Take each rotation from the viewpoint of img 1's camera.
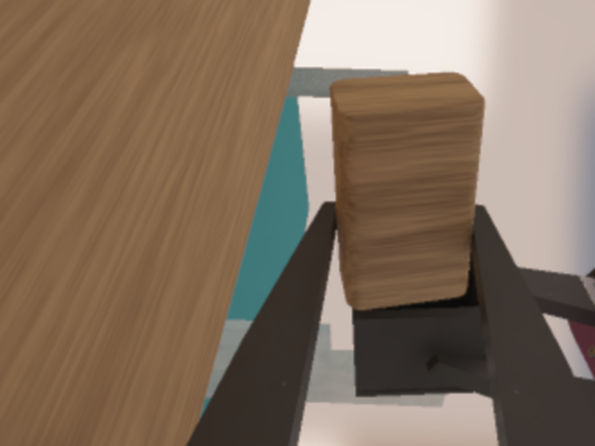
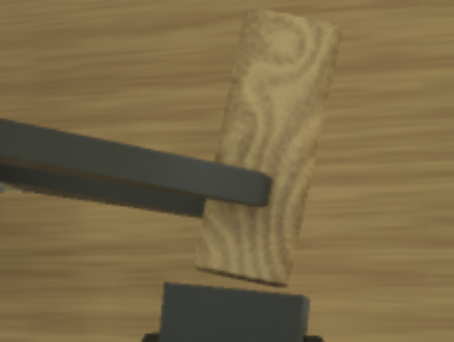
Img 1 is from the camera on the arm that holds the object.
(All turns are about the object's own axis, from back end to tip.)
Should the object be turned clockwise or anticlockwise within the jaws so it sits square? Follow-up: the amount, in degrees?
Clockwise, 14°
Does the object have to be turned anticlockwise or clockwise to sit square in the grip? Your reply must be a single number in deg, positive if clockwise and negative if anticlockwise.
+14
